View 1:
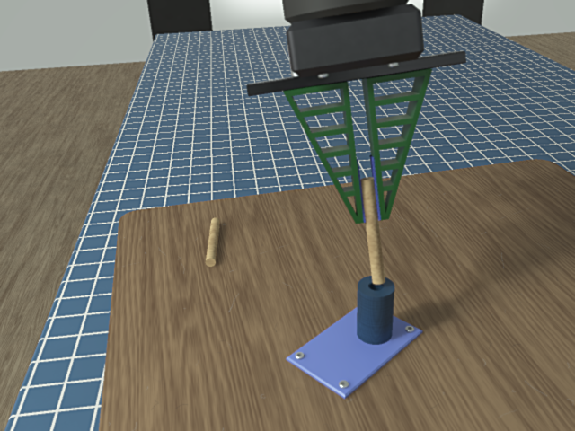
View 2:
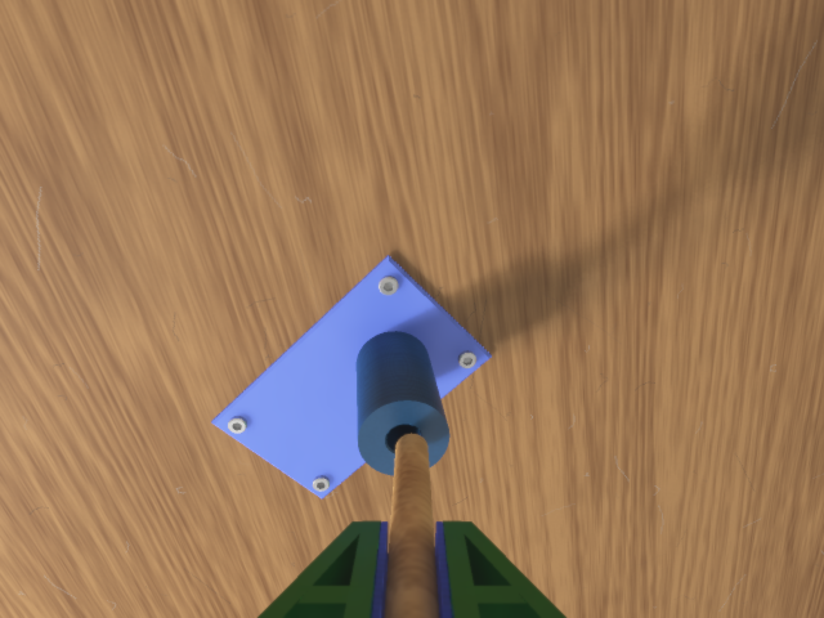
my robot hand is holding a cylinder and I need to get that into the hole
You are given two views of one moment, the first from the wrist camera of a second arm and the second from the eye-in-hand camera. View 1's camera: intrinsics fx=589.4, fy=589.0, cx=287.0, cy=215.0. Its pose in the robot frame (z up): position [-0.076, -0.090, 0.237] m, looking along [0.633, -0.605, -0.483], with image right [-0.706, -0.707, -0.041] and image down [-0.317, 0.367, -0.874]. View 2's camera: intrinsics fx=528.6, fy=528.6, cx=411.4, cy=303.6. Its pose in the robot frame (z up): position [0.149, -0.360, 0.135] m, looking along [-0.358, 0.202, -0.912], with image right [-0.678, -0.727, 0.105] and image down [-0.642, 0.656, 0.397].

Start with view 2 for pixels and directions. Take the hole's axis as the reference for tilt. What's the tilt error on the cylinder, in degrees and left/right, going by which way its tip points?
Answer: 4° right

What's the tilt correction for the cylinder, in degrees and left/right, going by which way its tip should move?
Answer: 4° left

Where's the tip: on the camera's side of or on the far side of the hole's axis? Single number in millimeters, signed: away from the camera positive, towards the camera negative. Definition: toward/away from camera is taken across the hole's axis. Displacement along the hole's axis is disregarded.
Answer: 0.4

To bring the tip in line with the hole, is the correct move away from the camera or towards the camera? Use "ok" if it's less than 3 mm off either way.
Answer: ok

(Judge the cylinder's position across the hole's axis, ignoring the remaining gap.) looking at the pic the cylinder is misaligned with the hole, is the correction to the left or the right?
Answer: to the left

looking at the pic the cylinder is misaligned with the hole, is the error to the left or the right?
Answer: to the right

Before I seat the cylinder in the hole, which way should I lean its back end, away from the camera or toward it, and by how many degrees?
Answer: Away from the camera, by 14 degrees.

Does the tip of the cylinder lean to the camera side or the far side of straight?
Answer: It leans to the far side, by 14°.

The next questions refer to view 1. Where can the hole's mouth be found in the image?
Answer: (376,285)

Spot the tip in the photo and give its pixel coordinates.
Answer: (378,281)

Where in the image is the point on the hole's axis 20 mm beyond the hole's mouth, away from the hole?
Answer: (377,256)

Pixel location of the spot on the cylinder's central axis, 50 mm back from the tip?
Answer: (368,196)

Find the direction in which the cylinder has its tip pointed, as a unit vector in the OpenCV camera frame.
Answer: [0.15, 0.95, 0.26]

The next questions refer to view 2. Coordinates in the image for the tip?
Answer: (411,448)

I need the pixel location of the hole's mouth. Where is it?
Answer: (404,439)

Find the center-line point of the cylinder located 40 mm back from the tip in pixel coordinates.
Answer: (411,568)

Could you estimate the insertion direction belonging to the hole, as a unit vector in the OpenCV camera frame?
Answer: [-0.11, -0.40, 0.91]

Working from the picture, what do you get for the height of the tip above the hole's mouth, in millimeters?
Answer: 3.1 mm

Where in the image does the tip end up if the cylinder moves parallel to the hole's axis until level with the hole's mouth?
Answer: (410,440)

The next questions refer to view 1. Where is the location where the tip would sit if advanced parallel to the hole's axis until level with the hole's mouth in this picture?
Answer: (378,286)

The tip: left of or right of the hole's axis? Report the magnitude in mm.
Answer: Right, 1.5 mm

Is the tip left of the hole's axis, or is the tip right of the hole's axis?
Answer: Right
